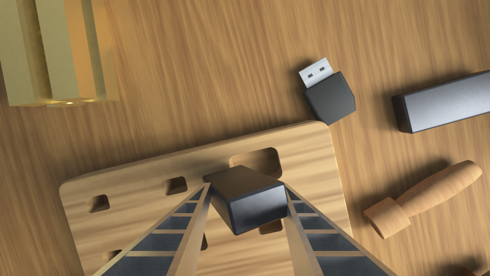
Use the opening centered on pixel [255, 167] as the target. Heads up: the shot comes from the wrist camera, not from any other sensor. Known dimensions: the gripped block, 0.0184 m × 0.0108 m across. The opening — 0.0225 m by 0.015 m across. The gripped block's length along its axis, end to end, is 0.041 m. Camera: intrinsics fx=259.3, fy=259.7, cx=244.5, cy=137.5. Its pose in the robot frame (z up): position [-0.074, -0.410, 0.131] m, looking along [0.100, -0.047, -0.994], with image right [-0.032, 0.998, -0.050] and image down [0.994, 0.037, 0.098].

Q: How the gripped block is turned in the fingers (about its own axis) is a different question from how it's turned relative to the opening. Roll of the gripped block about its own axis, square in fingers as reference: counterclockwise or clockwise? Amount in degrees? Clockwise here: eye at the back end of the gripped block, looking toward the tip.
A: Counterclockwise, 13°
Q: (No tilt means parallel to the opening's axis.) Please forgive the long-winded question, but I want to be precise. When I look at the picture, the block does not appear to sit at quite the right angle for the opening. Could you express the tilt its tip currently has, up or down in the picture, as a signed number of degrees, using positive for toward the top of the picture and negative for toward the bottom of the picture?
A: -4°
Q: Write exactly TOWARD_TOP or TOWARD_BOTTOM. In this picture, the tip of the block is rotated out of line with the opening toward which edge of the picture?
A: TOWARD_BOTTOM
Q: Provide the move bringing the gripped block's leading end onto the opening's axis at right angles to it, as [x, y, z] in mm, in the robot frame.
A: [-5.5, 12.9, 0.0]
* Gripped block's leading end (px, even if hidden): (225, 181)
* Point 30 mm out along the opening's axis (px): (254, 186)
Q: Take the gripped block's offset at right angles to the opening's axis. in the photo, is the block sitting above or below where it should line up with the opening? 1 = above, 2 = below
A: 2
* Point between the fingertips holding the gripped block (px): (244, 189)
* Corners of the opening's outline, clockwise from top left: (227, 157), (276, 145), (283, 177), (235, 188)
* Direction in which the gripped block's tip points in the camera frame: [-0.32, -0.03, 0.95]
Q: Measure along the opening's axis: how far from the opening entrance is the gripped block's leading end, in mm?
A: Can't tell exactly when looking along the axis: probably 4 to 17 mm. A side view would settle it.
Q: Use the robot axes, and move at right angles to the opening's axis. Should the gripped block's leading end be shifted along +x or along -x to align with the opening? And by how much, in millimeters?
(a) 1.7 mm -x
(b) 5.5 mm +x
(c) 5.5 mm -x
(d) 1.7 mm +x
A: c
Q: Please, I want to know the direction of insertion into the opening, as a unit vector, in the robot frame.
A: [0.00, 0.00, -1.00]
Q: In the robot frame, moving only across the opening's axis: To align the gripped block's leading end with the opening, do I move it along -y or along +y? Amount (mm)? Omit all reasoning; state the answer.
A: +y, 12.9 mm
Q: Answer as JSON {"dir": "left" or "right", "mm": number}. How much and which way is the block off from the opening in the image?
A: {"dir": "left", "mm": 13.1}
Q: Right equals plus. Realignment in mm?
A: 13.1 mm
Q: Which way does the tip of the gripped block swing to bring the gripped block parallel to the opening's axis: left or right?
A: Right
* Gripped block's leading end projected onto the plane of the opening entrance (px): (226, 178)
